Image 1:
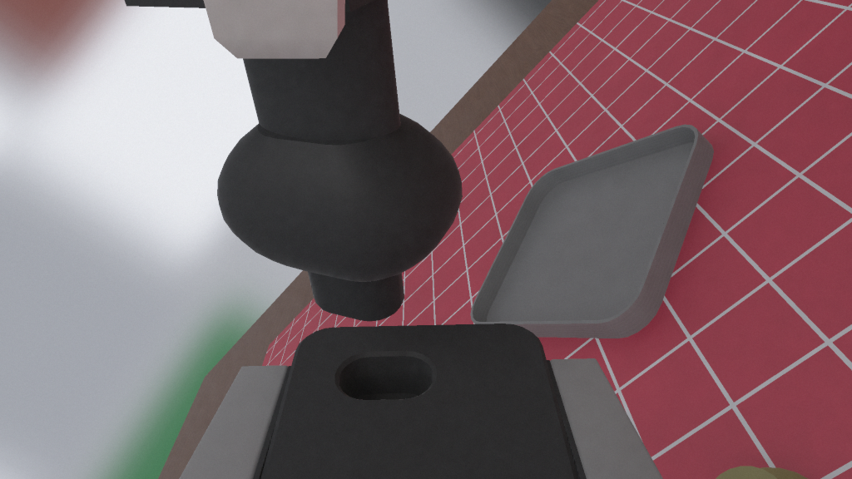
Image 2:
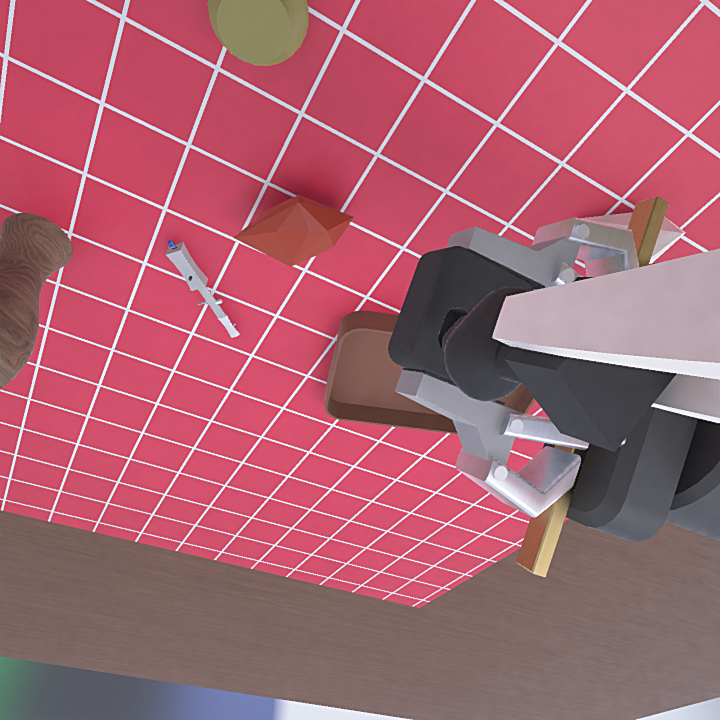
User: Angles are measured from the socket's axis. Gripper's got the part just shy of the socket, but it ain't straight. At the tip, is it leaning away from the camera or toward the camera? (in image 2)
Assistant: Toward

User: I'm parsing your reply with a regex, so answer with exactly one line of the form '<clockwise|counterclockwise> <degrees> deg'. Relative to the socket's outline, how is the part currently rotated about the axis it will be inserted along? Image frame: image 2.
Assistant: clockwise 24 deg

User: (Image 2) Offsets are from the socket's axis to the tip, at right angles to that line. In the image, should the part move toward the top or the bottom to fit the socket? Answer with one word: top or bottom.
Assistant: top

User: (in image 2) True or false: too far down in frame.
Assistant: True

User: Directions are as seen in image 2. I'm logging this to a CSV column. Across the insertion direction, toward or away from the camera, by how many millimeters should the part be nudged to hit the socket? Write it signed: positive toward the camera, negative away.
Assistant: -5.0

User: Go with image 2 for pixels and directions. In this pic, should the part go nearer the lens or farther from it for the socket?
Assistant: Farther

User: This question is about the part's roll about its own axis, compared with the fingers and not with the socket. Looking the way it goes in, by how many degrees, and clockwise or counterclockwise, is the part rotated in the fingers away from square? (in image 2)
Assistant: It's rotated 24° clockwise away from square.

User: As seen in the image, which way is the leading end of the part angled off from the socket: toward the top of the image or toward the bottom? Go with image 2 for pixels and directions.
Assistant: top
